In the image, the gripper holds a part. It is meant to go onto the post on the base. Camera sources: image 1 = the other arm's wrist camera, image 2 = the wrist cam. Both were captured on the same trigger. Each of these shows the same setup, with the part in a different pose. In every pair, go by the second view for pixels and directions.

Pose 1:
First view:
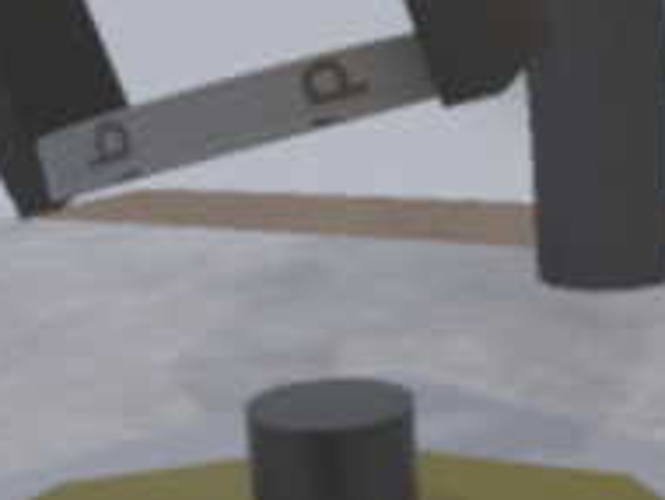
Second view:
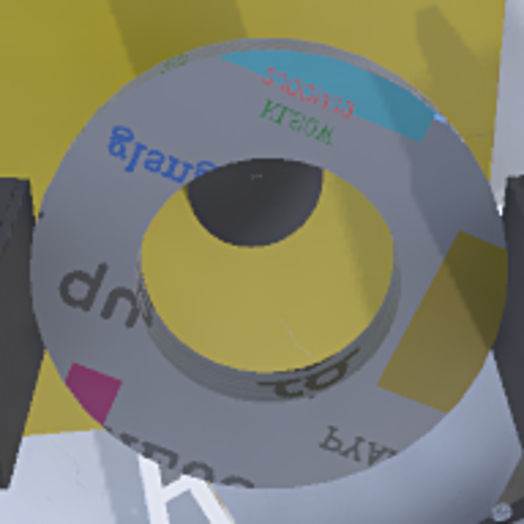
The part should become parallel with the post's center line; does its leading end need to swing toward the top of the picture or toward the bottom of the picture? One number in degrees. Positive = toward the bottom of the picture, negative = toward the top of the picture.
2
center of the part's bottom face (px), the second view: (267, 260)
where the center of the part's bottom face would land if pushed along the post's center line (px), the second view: (219, 183)

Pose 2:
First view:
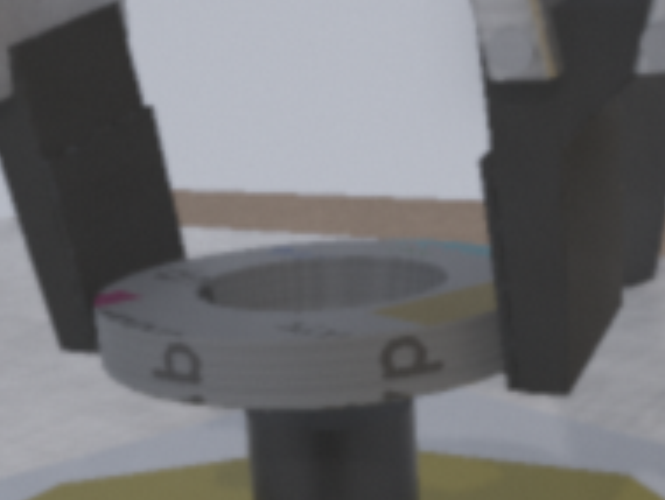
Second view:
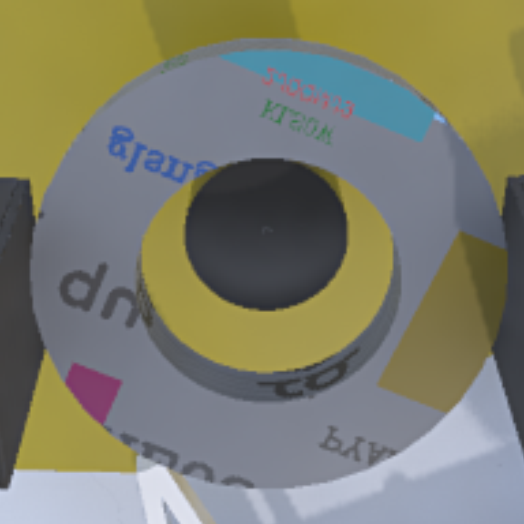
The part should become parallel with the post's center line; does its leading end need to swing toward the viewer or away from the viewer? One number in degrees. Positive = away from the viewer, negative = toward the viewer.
0
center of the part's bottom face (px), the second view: (267, 260)
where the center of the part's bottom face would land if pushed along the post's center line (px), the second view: (266, 236)

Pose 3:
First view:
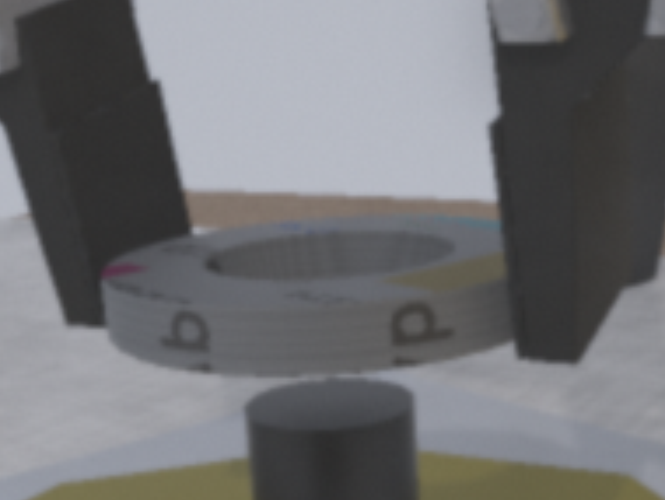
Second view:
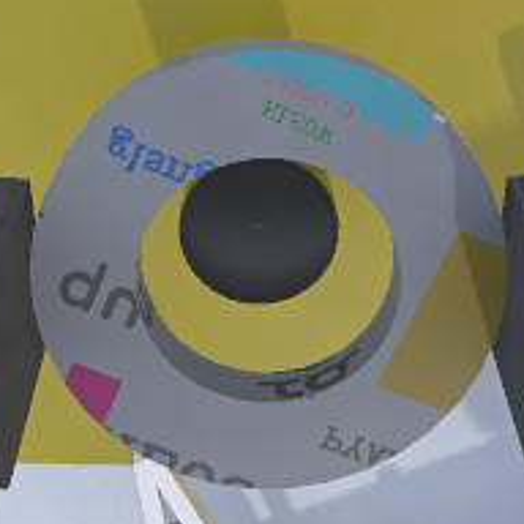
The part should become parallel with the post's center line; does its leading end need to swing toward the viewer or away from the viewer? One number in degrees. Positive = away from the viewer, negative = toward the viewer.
0
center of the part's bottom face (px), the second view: (267, 260)
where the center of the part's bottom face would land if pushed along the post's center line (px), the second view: (265, 226)
